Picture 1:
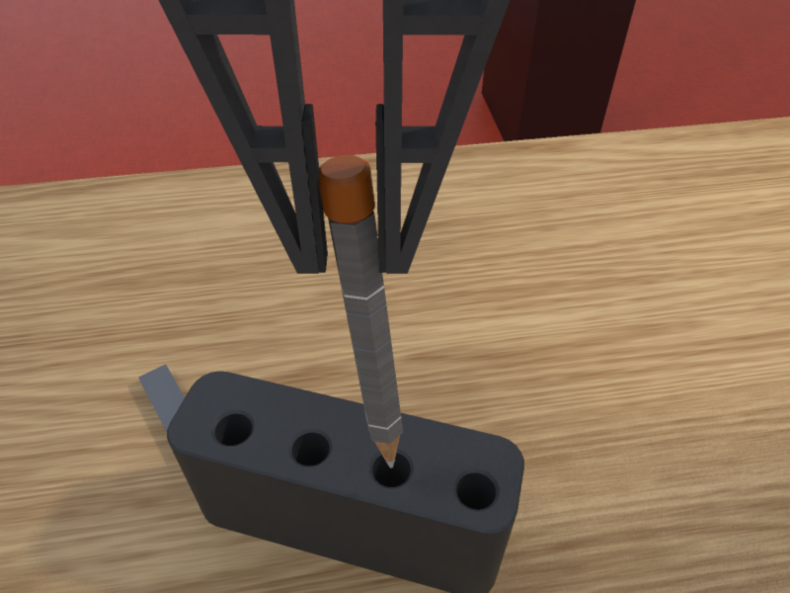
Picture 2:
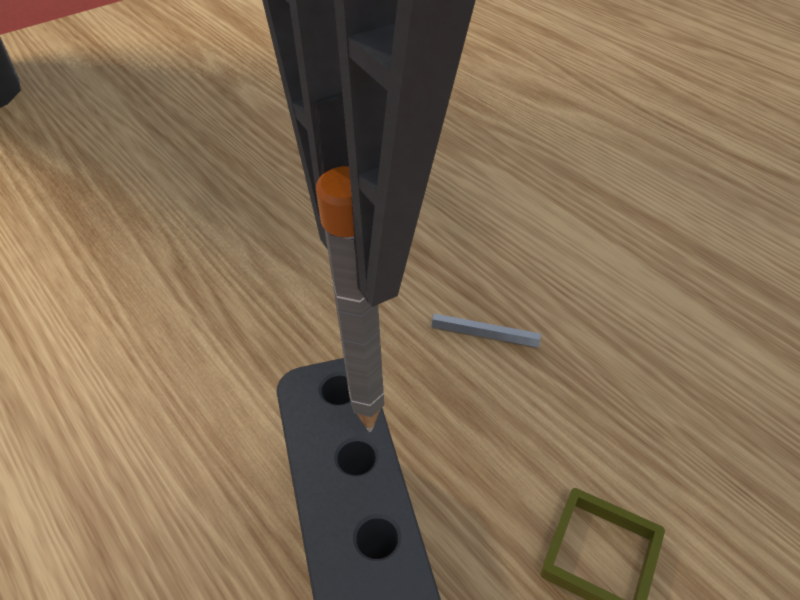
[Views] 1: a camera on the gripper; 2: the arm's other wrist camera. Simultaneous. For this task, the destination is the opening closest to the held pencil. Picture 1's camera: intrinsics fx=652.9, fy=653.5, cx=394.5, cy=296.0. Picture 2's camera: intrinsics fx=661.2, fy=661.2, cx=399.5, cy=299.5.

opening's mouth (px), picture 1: x=391, y=468
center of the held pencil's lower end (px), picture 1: x=391, y=466
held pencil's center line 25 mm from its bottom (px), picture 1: x=383, y=415
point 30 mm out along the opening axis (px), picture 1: x=391, y=415
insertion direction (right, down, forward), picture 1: [0.00, 0.68, 0.73]
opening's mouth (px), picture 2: x=356, y=456
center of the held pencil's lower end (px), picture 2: x=370, y=430
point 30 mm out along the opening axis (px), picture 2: x=351, y=402
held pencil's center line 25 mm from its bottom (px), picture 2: x=365, y=390
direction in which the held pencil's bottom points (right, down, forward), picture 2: [0.01, 0.60, 0.80]
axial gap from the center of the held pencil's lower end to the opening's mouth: 10.9 mm
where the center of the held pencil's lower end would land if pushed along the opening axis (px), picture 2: x=371, y=448
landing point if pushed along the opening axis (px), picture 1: x=391, y=483

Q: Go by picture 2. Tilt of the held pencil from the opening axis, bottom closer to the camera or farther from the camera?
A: farther

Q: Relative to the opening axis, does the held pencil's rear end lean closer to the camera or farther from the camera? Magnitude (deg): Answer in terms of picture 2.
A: 6° closer

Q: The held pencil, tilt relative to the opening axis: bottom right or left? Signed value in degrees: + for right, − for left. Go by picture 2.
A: 1

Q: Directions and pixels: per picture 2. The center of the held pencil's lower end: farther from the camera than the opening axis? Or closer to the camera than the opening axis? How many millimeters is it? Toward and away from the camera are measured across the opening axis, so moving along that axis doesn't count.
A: 2.2 mm farther

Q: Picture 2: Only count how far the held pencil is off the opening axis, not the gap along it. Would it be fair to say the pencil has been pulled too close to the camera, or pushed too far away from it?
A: pushed
